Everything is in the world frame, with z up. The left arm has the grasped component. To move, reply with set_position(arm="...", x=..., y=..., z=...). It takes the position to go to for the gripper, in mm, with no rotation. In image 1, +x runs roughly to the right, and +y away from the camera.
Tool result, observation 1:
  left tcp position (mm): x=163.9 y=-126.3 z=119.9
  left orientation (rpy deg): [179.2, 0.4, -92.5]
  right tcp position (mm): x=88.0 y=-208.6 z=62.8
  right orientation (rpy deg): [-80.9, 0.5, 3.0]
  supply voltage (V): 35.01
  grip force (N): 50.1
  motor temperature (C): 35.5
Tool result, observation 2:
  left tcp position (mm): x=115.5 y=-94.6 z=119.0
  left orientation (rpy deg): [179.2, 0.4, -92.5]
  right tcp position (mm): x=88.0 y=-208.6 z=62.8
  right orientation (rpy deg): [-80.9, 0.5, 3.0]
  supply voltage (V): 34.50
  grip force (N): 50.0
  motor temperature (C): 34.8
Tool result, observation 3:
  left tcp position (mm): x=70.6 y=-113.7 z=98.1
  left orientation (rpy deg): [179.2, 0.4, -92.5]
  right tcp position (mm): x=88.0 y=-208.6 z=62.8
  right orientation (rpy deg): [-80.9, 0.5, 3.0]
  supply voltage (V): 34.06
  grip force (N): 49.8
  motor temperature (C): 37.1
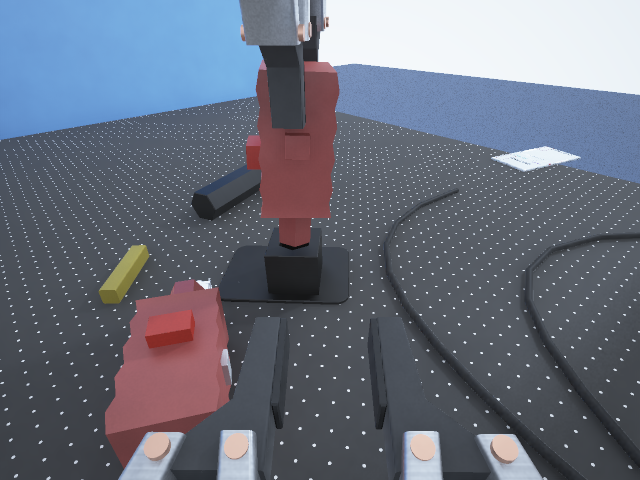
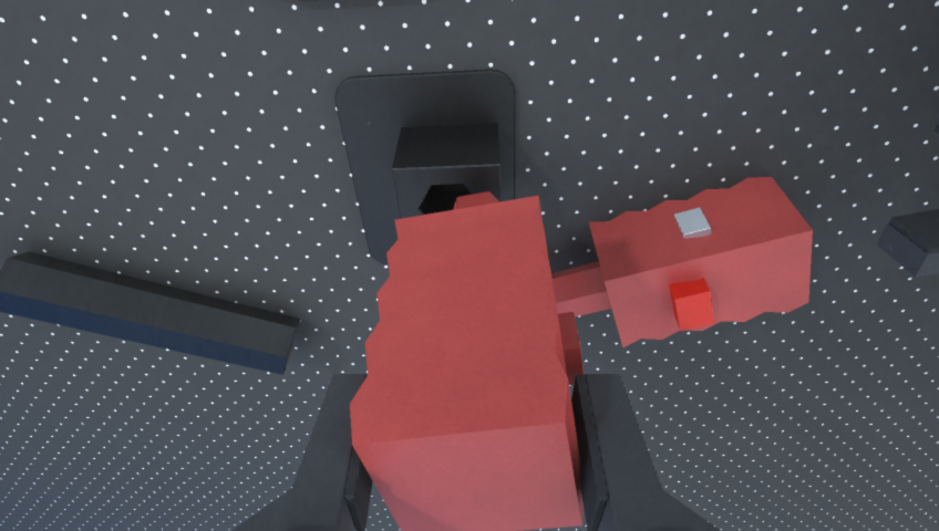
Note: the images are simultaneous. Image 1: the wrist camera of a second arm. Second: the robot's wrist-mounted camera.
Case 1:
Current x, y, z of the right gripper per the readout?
x=88.0 y=-208.6 z=62.8
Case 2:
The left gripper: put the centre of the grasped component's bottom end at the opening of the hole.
set_position(arm="left", x=69.0, y=-104.9, z=91.0)
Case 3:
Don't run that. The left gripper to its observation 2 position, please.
set_position(arm="left", x=115.5, y=-94.6, z=119.0)
